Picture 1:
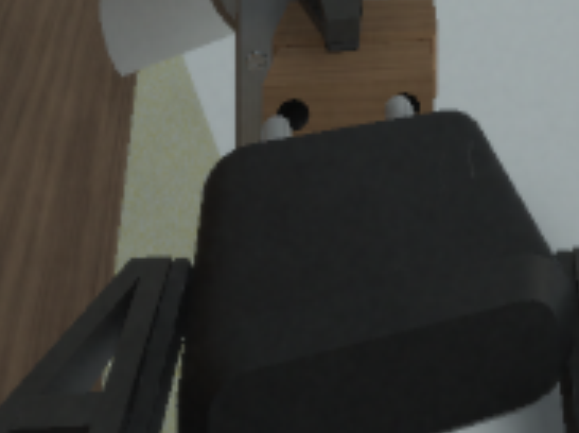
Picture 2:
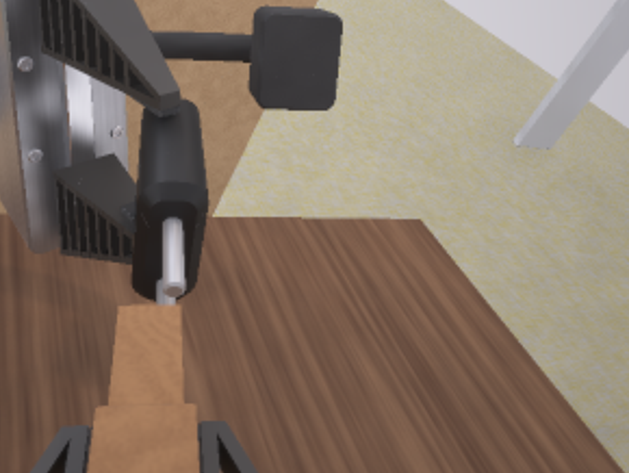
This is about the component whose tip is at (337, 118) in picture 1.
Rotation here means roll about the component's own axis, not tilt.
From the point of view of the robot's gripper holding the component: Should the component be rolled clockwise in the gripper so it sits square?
Yes
